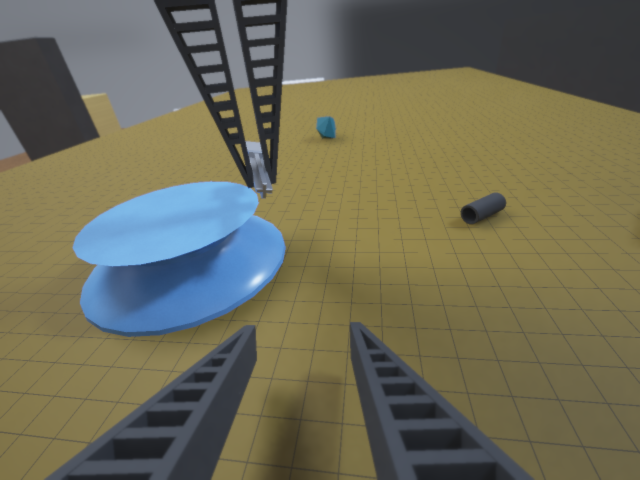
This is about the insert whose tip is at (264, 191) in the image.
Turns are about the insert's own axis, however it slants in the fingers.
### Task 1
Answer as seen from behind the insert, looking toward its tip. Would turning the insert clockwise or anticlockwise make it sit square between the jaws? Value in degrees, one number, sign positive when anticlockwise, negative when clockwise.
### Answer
-15

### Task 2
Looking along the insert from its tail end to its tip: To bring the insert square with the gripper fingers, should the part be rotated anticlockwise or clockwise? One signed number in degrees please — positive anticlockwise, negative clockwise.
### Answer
-15
